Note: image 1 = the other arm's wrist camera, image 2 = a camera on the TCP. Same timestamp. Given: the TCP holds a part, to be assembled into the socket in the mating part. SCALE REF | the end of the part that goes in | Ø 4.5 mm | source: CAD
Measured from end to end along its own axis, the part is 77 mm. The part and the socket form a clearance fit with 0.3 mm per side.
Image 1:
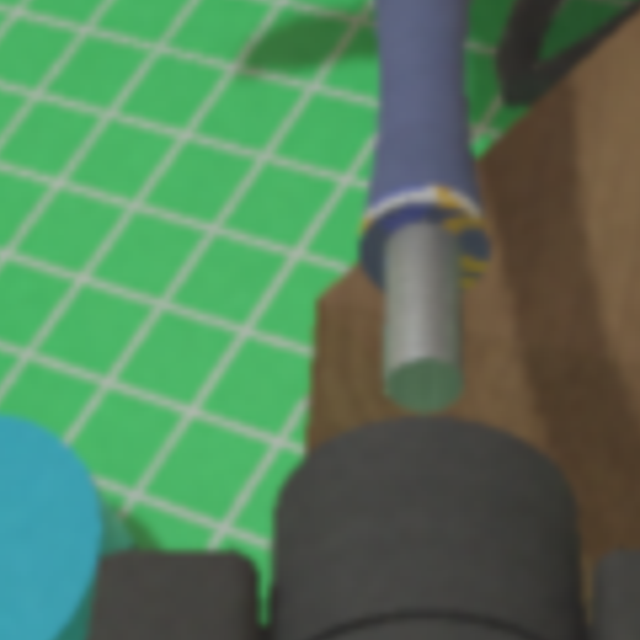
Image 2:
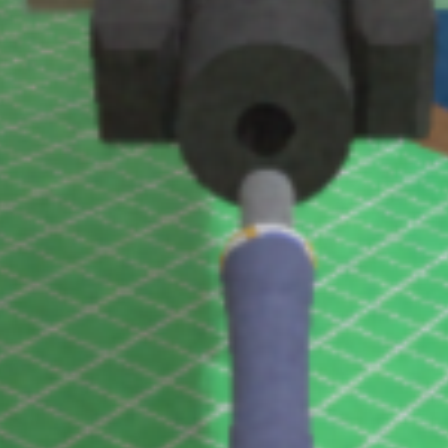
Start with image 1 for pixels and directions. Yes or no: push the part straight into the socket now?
Yes. It's lined up and straight, so push it straight in.
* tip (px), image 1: (424, 385)
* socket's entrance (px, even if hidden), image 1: (425, 524)
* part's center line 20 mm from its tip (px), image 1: (423, 163)
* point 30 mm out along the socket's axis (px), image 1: (423, 168)
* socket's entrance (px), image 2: (265, 130)
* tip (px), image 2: (266, 192)
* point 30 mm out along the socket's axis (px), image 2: (268, 325)
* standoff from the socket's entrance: 10.6 mm
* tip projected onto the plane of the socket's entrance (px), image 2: (265, 130)
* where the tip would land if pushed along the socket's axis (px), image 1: (425, 524)
